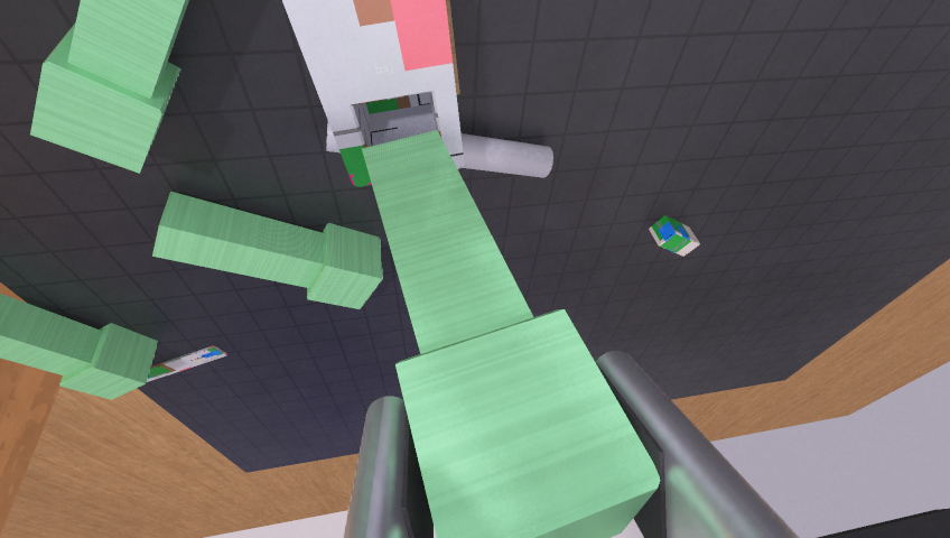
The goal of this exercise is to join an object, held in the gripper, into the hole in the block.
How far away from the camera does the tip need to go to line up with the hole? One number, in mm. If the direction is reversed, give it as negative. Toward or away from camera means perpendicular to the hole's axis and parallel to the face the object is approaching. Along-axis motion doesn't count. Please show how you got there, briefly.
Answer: Tip at (407, 171), hole at (400, 133)
Gap along the axis ≈ 12.0 mm
Pushed straight in, it lands at (404, 148)
Its miss has a component of 15.3 px further from the camera
Scale that way ≈ 2.5 px/mm
Offset = 15.3 / 2.5 = 6.1 mm
Answer: -6.1
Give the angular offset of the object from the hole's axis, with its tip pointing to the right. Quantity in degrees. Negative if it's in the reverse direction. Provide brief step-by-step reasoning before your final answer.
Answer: Tip at (407, 171)
50 mm back along its center line: (449, 280)
If it were straight, that would be at (424, 293)
The difference has a component of 26.1 px to the right
At about 3.86 px/mm, that's 26.1 / 3.86 = 6.8 mm
Its tail end leans asin(6.8 / 50) = 8° that way, so its tip points to the left
Answer: -8
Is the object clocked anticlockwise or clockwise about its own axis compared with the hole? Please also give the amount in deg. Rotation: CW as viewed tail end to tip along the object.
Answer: clockwise, 1 degree
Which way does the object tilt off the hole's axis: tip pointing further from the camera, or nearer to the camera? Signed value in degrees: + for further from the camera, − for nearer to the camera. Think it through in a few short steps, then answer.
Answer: If it were straight, the object would be seen about 39° from end-on
It's seen about 36° from end-on
Its tail end leans 39 - 36 = 3° nearer to the camera, so its tip points further from the camera
Answer: 3
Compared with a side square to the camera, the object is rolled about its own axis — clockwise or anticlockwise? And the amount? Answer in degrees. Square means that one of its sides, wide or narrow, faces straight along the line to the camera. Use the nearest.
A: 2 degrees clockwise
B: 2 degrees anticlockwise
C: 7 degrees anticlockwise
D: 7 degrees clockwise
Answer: D
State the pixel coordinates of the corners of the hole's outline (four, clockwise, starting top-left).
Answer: (352, 106), (432, 93), (442, 157), (373, 169)
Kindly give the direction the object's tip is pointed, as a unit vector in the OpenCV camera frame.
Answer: [-0.31, -0.70, 0.64]
